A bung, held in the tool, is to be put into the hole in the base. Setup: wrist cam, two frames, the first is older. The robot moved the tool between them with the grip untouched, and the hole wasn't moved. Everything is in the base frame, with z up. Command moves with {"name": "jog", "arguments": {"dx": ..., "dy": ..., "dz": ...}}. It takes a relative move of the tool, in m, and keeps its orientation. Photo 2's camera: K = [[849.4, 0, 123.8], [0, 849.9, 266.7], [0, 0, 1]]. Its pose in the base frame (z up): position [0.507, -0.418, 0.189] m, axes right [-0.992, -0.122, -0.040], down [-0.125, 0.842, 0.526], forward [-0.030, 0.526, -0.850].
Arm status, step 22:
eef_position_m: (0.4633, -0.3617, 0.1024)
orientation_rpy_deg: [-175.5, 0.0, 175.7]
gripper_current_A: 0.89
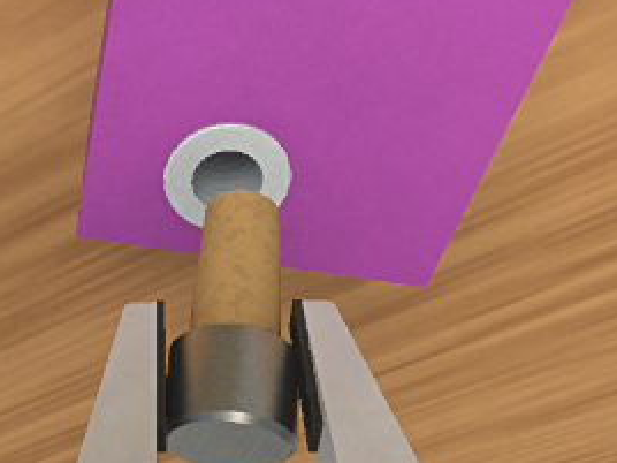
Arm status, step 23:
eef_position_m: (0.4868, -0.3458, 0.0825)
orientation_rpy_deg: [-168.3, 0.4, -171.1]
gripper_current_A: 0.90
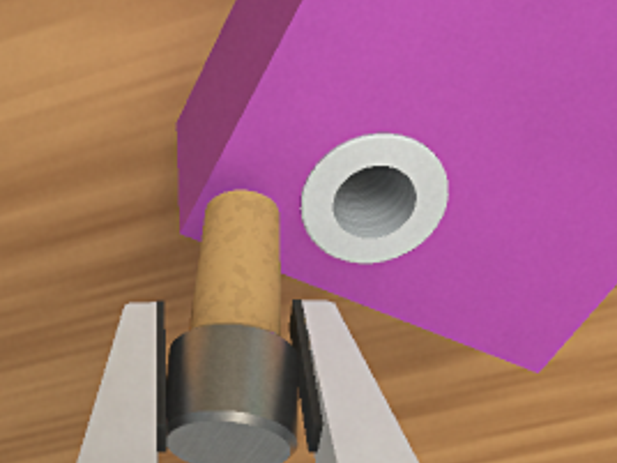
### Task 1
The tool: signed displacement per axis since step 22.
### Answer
(0.0235, 0.0159, -0.0199)
